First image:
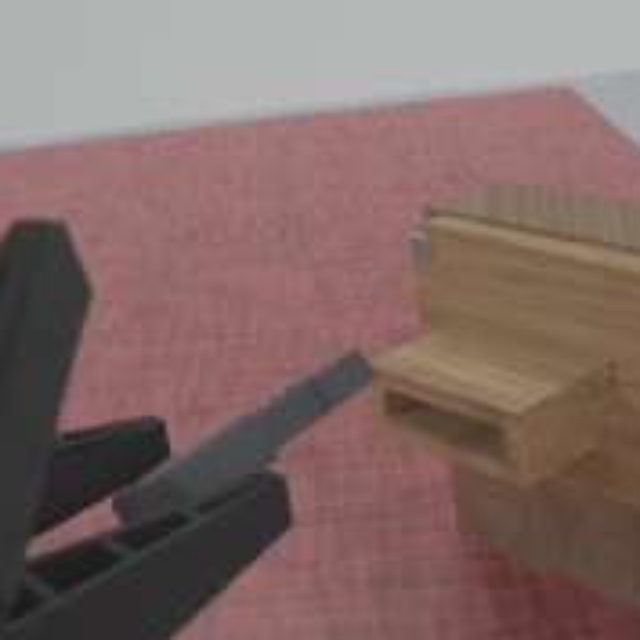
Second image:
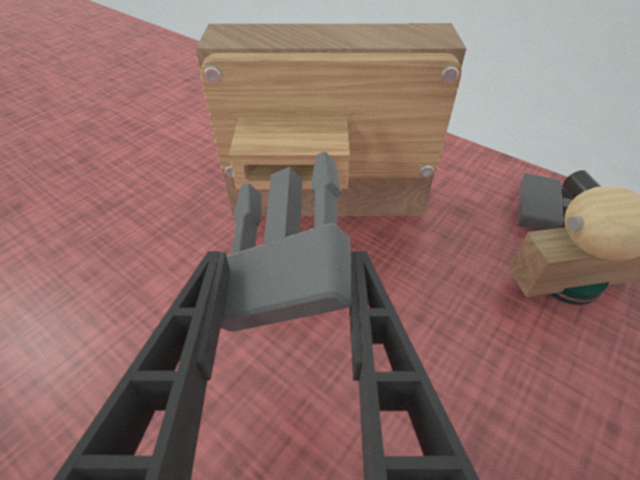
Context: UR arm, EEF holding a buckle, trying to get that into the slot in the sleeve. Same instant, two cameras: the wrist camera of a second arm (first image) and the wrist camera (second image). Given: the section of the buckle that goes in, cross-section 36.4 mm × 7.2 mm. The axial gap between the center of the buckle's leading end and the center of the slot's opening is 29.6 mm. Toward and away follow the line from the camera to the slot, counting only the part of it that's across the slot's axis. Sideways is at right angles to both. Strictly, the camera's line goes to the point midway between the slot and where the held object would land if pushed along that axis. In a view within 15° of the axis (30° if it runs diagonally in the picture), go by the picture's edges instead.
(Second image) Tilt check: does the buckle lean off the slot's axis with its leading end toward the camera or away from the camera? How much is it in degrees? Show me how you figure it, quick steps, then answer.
If it were straight, the buckle would be seen about 39° from end-on
It's seen about 50° from end-on
Its tail end leans 50 - 39 = 11° away from the camera, so its leading end points toward the camera
Answer: 11° toward
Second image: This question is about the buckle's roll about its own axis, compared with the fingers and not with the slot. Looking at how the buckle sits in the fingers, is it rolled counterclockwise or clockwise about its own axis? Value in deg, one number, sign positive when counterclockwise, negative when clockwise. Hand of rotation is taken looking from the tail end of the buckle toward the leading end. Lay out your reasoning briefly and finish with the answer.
Across its leading end, its midline runs from (247, 192) to (331, 158)
Square in the fingers, that would run from (235, 175) to (338, 176)
So it's rolled about 31° counterclockwise
Answer: 31
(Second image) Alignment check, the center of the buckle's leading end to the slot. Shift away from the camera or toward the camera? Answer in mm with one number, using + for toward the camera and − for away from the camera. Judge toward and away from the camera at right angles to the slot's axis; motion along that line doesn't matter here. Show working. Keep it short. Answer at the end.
The second image: leading end at (286, 176), slot at (290, 172)
The first image: leading end at (332, 381), slot at (442, 424)
Let g be the gap along the axis, d the offset away from the second image's camera, and s the offset to the right in the second image
s ≈ -1.1 mm
In the second image it looks 1.1 mm out along the axis: 0.62 g + 0.79 d = 1.1
In the first image it looks -17.5 mm across the axis (down is positive): 0.77 d + 0.64 s = -17.5
Solving: g = 29.6 mm, d = -21.8 mm
Answer: -21.8
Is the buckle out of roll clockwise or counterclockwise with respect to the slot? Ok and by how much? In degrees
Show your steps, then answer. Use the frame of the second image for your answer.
Across its leading end, its midline runs from (247, 192) to (331, 158)
Matched to the slot, that would run from (235, 175) to (338, 176)
So it's rolled about 31° counterclockwise
Answer: 31° counterclockwise
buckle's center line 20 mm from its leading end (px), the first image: (257, 433)
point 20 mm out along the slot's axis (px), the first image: (375, 458)
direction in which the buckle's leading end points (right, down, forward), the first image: [0.63, -0.43, 0.65]
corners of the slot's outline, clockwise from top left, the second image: (243, 164), (336, 164), (336, 180), (245, 180)
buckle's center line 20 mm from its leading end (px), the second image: (283, 228)
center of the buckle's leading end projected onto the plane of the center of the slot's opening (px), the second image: (291, 125)
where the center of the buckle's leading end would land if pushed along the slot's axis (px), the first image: (437, 333)
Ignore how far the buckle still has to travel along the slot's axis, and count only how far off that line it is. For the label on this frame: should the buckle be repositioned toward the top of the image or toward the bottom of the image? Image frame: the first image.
Bottom
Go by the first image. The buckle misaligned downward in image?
No
